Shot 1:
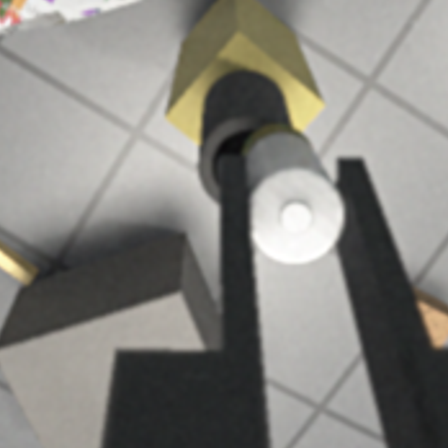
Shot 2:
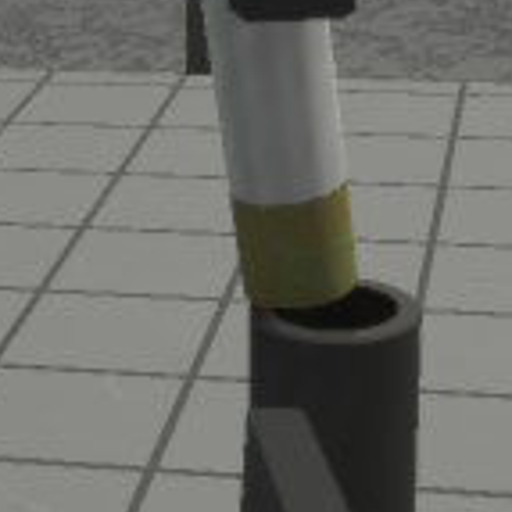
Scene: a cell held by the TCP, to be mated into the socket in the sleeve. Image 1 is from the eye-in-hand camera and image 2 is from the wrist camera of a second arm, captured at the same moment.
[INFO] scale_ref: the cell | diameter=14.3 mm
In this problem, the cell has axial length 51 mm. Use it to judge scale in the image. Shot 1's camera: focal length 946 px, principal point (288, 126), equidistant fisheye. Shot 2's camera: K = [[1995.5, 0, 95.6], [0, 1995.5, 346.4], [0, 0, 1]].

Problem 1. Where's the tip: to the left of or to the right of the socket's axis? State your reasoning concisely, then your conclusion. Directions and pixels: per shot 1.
Tip at (278, 159), socket at (249, 166)
Gap along the axis ≈ 1.0 mm
Pushed straight in, it lands at (278, 157)
Its miss has a component of 29.6 px right
Scale that way ≈ 4.99 px/mm
Offset = 29.6 / 4.99 = 5.9 mm
=> right
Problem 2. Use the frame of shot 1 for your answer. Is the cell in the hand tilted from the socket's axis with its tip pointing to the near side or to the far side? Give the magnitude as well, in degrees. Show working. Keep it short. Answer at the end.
If it were straight, the cell would be seen about 18° from end-on
It's seen about 10° from end-on
Its rear end leans 18 - 10 = 8° to the near side, so its tip points to the far side
=> far side, 8 degrees
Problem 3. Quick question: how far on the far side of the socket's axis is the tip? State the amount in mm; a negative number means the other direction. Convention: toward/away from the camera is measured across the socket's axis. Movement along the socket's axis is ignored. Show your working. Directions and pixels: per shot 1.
Shot 1: tip at (278, 159), socket at (249, 166)
Shot 2: tip at (300, 285), socket at (334, 306)
Let g be the gap along the axis, d the offset away from shot 1's camera, and s the offset to the right in shot 1
s ≈ 5.9 mm
In shot 1 it looks -0.9 mm out along the axis: 0.31 g + 0.95 d - 0.05 s = -0.9
In shot 2 it looks 2.6 mm out along the axis: 0.93 g + 0.21 d + 0.31 s = 2.6
Solving: g = 1.1 mm, d = -1.0 mm
=> -1.0
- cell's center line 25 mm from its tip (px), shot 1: (286, 183)
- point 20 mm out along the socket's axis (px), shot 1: (253, 201)
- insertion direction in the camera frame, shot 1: [-0.07, -0.27, 0.96]
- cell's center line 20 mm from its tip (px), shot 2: (281, 136)
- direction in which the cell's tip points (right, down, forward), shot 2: [0.16, 0.88, 0.44]
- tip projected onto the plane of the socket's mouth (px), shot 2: (300, 293)
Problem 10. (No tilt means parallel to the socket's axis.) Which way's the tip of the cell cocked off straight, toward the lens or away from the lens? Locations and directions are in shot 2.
Away
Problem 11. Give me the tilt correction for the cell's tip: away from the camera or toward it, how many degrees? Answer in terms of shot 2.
Toward the camera, 4°
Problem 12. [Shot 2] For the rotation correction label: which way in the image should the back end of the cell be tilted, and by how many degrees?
Right, 7°
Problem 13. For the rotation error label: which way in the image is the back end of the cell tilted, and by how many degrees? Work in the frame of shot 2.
Left, 7°
